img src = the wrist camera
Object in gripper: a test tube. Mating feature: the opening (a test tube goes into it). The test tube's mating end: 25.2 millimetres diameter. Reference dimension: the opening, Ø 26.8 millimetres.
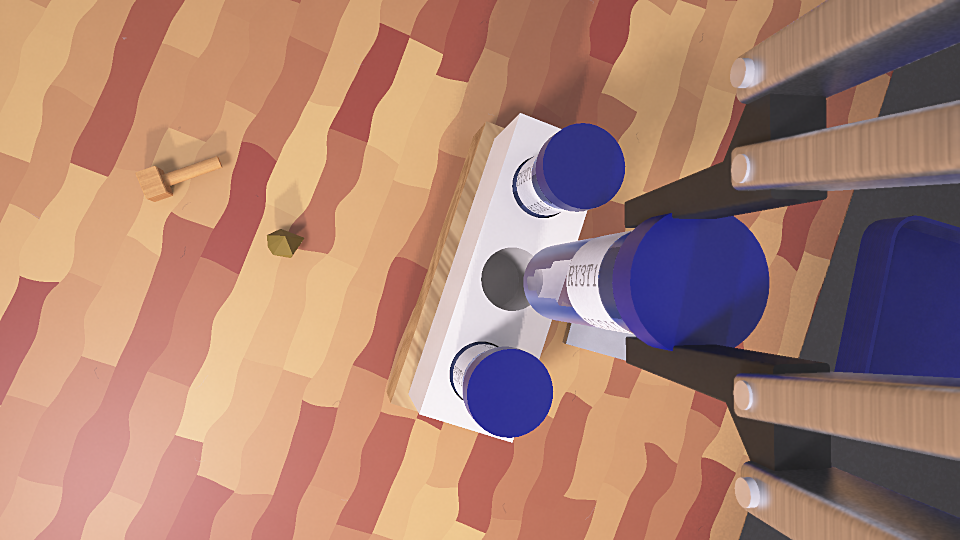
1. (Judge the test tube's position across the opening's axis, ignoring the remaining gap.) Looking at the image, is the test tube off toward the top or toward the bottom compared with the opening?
It's off toward the bottom of the image.
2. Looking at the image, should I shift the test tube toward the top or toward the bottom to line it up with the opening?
Shift it toward the top of the image.
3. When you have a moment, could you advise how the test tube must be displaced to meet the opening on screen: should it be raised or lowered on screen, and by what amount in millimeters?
Raised, 2 mm
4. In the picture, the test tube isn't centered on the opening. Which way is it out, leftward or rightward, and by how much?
Rightward, 2 mm
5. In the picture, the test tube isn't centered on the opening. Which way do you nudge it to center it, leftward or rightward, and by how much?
Leftward, 2 mm
